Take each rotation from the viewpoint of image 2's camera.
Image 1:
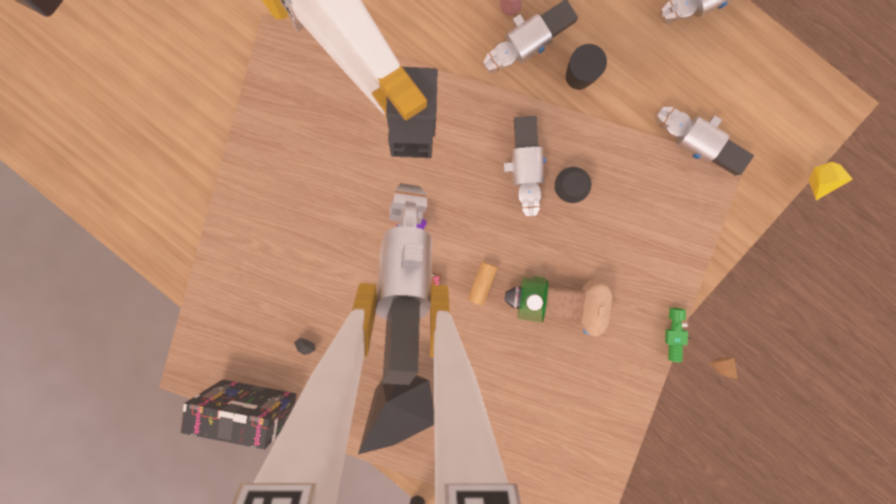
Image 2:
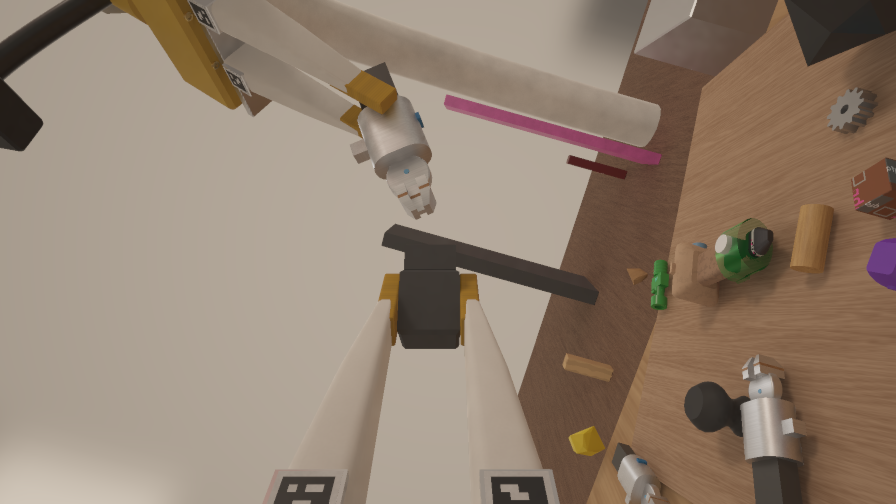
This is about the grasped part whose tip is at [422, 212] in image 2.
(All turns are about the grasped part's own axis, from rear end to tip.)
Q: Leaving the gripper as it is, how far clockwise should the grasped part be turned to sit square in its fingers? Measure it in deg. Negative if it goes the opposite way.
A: 11
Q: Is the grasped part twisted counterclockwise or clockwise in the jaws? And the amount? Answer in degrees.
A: Counterclockwise, 11°
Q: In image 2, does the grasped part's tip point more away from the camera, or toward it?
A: Toward
